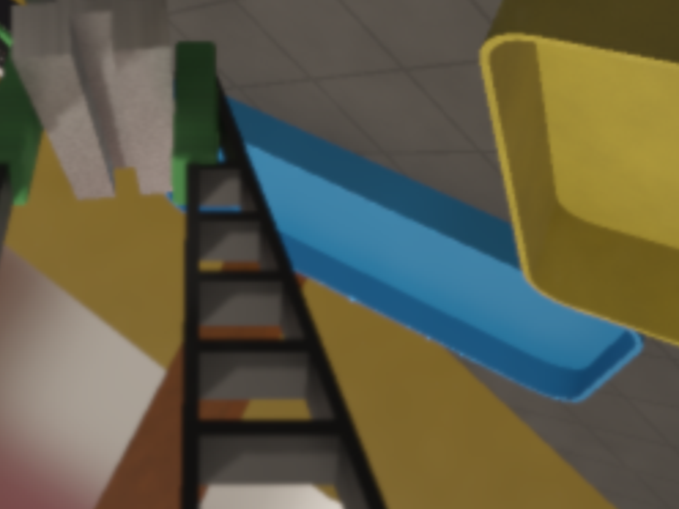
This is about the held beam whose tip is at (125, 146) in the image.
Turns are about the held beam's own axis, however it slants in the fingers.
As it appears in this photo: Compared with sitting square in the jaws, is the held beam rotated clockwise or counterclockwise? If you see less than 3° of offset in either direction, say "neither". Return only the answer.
Counterclockwise
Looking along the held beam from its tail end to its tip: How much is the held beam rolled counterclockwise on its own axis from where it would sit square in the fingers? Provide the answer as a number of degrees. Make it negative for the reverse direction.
5
